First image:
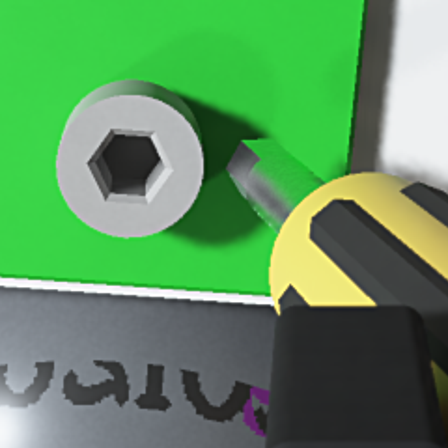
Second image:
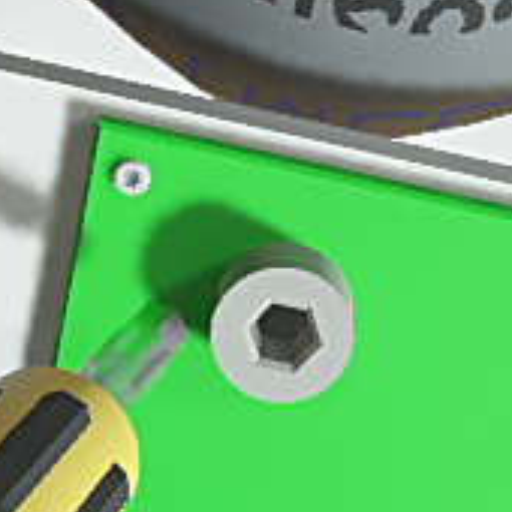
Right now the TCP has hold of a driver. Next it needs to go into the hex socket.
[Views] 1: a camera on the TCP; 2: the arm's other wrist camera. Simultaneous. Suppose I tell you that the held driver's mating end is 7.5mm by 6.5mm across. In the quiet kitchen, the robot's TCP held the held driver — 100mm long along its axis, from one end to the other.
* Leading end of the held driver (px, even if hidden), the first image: (256, 165)
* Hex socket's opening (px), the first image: (130, 166)
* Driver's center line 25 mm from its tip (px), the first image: (315, 221)
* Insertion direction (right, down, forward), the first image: [-0.09, -0.15, 0.98]
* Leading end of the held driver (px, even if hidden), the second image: (160, 329)
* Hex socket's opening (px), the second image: (282, 336)
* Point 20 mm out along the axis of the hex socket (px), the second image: (279, 398)
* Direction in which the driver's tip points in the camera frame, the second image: [0.27, -0.44, 0.86]
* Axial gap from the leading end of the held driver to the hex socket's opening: 1.9 mm
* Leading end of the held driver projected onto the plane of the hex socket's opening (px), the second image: (161, 323)
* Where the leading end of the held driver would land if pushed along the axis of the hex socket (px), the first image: (255, 162)
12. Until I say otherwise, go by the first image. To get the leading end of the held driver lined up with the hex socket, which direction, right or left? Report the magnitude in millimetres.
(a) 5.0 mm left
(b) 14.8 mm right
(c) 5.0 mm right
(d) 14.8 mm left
d
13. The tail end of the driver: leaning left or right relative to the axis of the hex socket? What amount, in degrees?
11.3° right
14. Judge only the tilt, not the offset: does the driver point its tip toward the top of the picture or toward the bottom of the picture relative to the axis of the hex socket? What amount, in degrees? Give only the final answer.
0.8° up
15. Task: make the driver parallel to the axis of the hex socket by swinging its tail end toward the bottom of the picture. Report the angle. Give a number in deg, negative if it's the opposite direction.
-0.8
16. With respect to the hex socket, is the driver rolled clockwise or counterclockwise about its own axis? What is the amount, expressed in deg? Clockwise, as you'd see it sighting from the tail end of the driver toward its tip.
5.6° counterclockwise
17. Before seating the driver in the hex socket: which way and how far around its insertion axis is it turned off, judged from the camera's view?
counterclockwise 5.6°
